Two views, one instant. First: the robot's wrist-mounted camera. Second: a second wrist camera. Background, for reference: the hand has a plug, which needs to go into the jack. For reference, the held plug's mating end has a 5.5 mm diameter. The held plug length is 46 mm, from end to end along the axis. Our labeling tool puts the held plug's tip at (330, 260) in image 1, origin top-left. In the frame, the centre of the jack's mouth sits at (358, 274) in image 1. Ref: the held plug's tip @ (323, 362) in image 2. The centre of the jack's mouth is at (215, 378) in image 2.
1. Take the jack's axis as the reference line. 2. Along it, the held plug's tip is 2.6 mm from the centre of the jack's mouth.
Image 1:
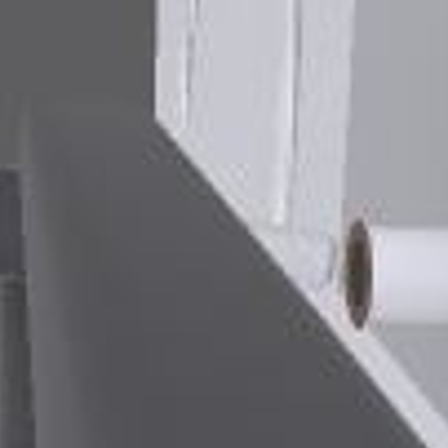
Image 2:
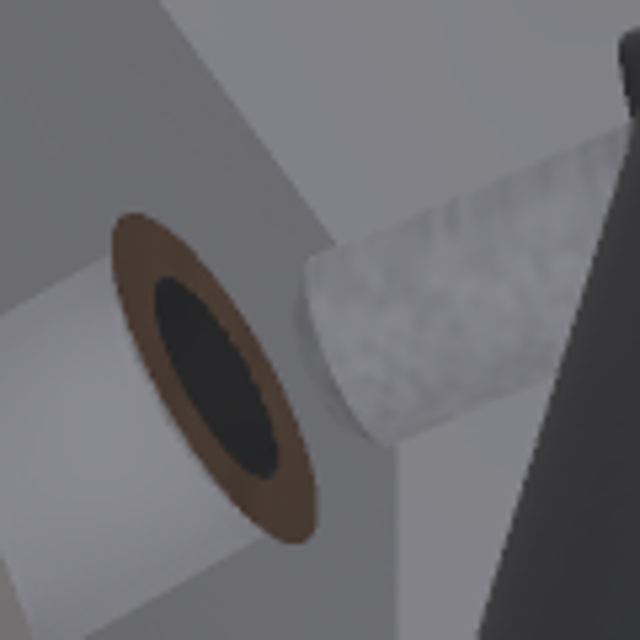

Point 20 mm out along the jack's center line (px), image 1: (137, 270)
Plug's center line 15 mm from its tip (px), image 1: (167, 241)
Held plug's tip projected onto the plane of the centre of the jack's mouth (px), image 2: (240, 410)
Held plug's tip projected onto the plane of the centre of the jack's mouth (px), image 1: (358, 261)
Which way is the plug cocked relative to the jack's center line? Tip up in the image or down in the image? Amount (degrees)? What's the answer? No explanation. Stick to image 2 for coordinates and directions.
Up, 6°
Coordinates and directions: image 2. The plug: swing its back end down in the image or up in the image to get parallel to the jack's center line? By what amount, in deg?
Up, 6°
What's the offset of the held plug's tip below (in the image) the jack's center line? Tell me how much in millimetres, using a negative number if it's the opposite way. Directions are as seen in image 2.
1.1
